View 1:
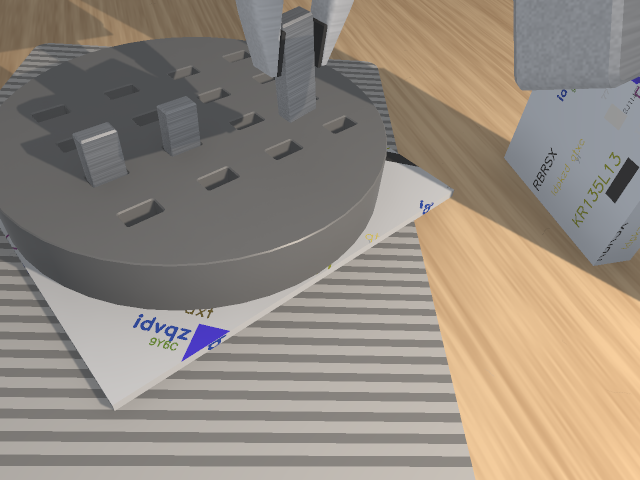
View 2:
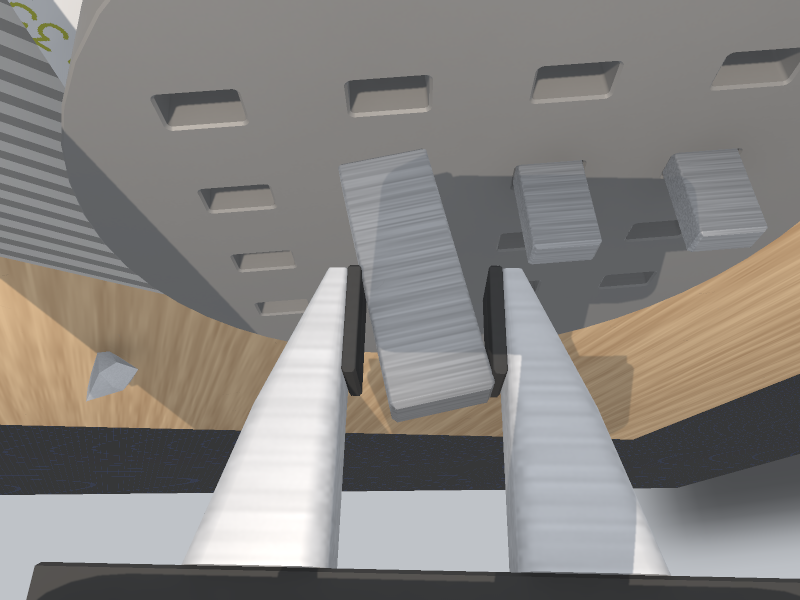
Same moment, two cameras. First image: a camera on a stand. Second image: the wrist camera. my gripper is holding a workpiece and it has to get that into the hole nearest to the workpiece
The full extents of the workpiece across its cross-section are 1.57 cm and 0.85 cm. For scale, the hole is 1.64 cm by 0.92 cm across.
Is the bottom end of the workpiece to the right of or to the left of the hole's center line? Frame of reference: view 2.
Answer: left

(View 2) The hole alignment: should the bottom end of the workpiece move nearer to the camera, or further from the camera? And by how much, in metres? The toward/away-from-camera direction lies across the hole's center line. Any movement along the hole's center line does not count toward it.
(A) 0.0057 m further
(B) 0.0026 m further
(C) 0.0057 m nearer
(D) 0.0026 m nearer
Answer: A

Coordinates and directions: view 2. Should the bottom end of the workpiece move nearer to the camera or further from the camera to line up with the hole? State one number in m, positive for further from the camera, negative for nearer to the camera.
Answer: +0.0057

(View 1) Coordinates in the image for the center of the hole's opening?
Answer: (284, 149)

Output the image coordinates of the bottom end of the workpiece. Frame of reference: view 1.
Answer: (297, 112)

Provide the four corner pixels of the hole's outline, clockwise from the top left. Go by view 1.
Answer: (264, 150), (291, 139), (302, 147), (276, 159)

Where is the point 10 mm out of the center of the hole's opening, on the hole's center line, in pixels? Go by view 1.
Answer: (284, 131)

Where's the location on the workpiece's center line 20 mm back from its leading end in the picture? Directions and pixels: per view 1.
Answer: (295, 73)

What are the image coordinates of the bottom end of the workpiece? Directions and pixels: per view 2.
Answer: (382, 168)

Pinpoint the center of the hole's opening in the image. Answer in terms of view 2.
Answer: (389, 96)

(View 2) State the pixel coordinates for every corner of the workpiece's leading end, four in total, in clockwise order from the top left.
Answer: (341, 163), (421, 148), (421, 172), (345, 187)

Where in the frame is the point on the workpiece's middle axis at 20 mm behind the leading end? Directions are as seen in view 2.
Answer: (406, 263)

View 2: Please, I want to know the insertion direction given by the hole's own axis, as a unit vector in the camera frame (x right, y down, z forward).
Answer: [-0.08, -0.89, 0.44]

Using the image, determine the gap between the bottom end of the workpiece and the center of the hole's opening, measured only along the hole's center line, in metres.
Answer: 0.0222 m

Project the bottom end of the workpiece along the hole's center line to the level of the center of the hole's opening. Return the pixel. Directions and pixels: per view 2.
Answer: (375, 76)

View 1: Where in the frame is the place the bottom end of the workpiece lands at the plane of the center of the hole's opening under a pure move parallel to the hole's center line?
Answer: (295, 152)
